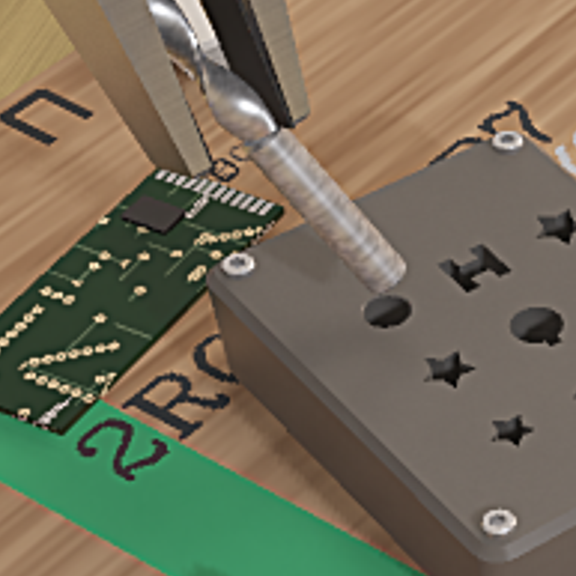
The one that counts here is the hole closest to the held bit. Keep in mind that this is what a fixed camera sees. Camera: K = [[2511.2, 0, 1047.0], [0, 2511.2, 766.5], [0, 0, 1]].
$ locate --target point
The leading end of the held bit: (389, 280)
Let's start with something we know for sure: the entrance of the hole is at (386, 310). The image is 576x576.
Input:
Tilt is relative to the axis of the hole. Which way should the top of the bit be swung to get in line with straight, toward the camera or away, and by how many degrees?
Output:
Toward the camera, 12°

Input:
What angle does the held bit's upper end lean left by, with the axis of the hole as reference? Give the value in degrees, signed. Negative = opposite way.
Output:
29

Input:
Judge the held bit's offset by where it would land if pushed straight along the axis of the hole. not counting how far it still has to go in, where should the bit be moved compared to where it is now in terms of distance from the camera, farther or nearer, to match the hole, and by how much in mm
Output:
farther, 2 mm

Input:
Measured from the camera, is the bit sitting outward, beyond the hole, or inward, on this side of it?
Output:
Inward

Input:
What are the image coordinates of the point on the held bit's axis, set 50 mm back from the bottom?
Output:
(177, 41)

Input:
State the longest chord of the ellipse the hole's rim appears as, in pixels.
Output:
48 px

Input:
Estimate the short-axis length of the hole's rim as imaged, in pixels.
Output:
31 px

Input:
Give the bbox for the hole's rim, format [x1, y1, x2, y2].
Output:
[362, 294, 410, 326]

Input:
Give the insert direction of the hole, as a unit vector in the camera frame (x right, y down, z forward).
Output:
[-0.06, 0.62, 0.78]

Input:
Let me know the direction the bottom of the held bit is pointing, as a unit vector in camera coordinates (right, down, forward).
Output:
[0.46, 0.58, 0.67]

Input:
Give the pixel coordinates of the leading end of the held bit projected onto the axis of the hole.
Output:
(379, 272)

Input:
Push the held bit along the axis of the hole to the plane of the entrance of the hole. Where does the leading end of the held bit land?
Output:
(397, 318)

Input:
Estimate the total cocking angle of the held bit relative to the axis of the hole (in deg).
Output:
31°
